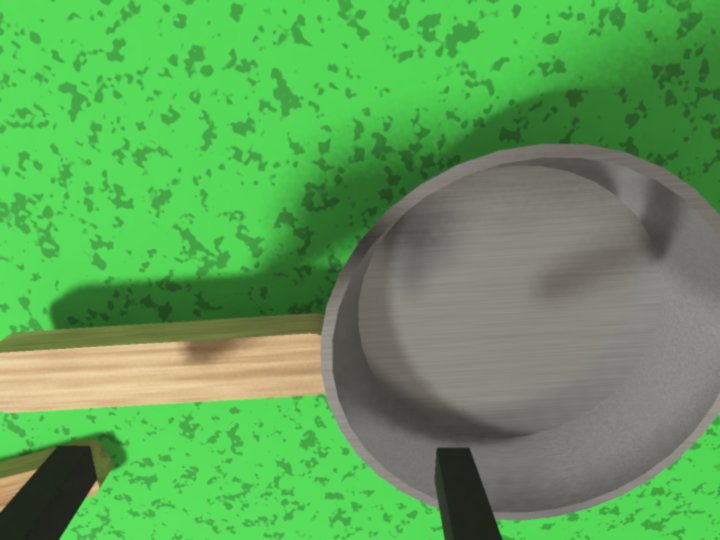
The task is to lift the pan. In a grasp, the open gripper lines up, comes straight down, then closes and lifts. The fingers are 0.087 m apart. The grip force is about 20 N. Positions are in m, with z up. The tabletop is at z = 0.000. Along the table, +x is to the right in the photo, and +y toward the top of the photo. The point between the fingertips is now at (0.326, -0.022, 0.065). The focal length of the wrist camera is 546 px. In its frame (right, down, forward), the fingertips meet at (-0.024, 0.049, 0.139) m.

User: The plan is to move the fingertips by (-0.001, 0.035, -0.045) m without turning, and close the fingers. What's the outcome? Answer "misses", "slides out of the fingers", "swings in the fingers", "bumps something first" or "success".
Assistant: swings in the fingers
